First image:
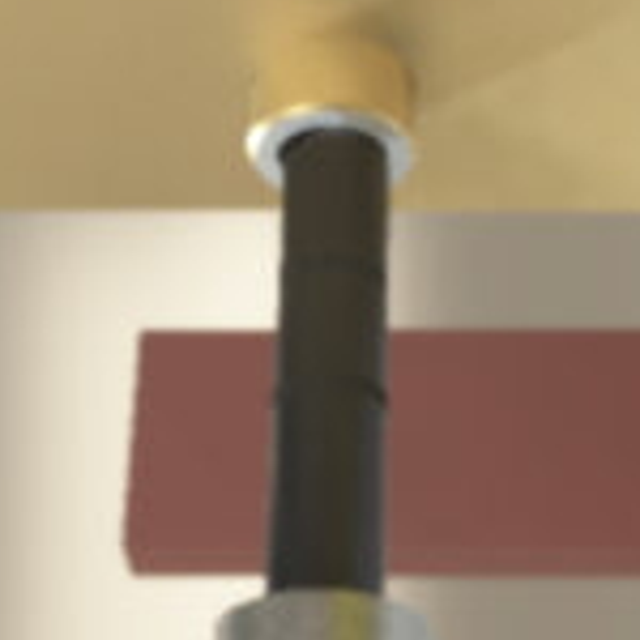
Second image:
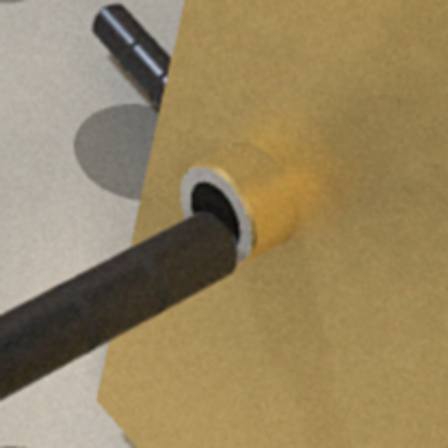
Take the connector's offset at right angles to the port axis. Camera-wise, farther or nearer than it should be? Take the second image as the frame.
Nearer
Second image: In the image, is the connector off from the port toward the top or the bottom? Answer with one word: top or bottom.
bottom
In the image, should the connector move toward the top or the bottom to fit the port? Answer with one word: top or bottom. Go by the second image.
top
